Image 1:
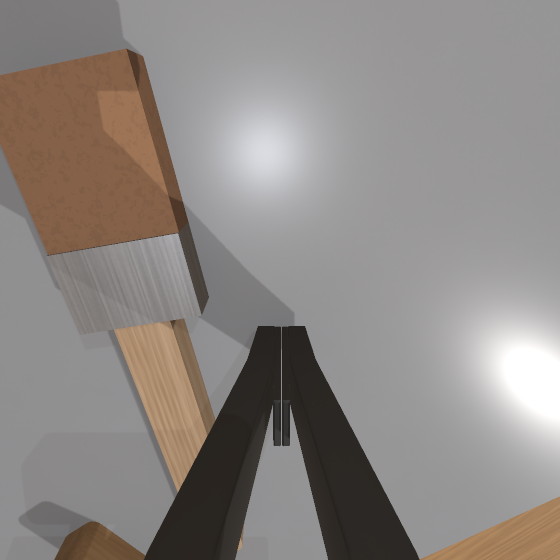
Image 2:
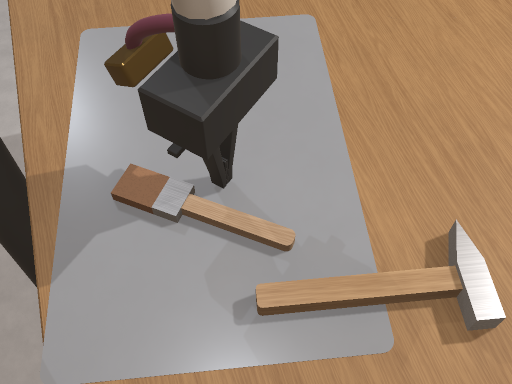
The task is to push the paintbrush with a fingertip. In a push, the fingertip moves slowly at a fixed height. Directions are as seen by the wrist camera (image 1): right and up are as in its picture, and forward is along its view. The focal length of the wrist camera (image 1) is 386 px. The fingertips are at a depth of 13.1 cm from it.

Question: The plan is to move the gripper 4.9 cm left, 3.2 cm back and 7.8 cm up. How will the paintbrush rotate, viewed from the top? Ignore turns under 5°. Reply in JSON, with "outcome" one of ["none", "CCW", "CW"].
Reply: {"outcome": "CCW"}

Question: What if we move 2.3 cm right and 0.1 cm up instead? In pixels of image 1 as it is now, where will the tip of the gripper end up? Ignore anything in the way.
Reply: [349, 342]
